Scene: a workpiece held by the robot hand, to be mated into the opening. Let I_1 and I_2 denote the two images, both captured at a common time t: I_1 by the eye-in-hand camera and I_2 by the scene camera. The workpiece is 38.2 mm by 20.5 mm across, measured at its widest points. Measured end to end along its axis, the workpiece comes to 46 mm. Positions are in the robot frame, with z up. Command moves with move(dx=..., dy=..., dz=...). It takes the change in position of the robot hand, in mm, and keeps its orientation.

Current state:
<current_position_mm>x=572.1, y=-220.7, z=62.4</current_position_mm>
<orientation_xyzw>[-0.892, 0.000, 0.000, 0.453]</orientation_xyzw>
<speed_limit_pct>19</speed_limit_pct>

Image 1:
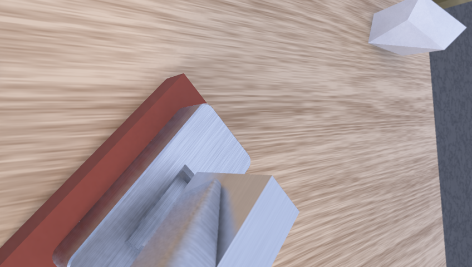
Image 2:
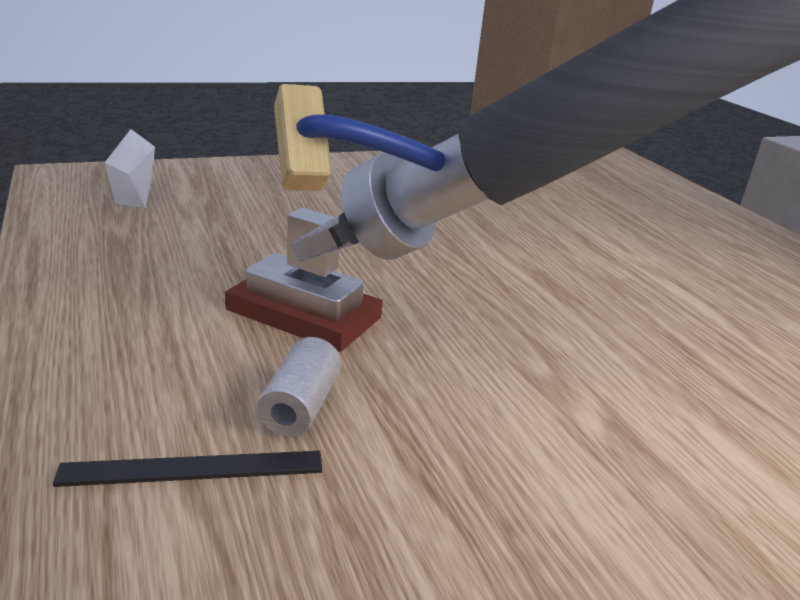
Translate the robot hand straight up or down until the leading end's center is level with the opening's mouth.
move(dx=0.0, dy=0.0, dz=-9.0)

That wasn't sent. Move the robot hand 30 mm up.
move(dx=0.0, dy=0.0, dz=30.0)
